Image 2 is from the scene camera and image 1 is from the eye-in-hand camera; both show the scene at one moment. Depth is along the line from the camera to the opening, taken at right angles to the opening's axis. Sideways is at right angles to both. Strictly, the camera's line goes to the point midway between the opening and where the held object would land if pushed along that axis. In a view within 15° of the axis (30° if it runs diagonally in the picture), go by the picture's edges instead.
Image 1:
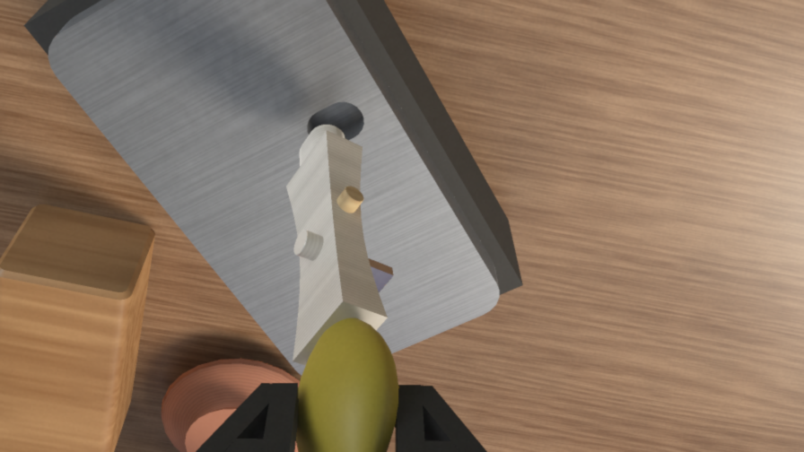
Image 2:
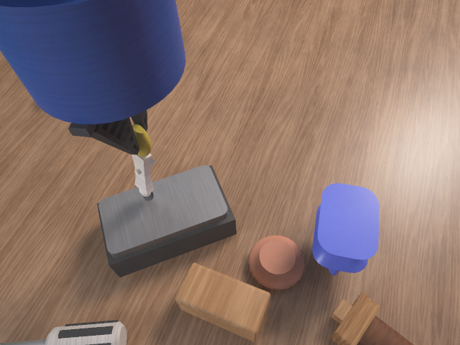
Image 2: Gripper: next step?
Swing the gripped fitting's back end 11° left, pivoting on its tip. Twist it 28° clockwise, as seen from its back end. Move the gripped fitting 1.3 mm right and 1.8 mm to the far side. Then push it straight in.
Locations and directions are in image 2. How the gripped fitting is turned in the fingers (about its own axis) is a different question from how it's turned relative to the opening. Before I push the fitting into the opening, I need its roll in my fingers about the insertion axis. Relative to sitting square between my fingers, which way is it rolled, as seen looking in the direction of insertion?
Clockwise
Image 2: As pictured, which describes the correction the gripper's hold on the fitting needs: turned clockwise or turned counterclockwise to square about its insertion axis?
It needs to be turned counterclockwise.
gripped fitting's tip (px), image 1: [321, 144]
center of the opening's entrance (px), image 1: [335, 125]
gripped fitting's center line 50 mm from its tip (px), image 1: [340, 347]
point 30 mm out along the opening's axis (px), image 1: [327, 205]
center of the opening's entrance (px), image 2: [148, 195]
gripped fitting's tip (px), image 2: [145, 192]
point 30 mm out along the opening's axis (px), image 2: [139, 175]
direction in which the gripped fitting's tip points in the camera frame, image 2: [-0.12, 0.62, 0.77]
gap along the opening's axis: 8.3 mm
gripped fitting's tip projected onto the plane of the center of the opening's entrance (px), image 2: [147, 197]
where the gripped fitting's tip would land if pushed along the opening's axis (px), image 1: [324, 125]
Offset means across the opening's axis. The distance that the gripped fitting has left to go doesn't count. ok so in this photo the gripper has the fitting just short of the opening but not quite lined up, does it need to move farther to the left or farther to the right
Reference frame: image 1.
farther to the right
